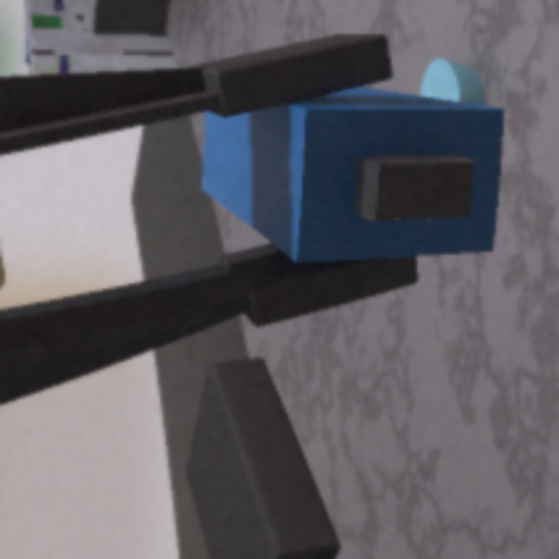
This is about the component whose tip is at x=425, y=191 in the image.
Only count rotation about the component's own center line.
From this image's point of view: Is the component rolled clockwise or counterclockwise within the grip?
Clockwise

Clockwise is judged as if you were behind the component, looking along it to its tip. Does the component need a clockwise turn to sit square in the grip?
Yes

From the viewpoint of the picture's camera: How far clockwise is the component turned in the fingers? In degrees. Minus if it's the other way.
12

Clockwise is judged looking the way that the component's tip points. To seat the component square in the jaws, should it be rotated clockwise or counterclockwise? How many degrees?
Clockwise, 12 degrees
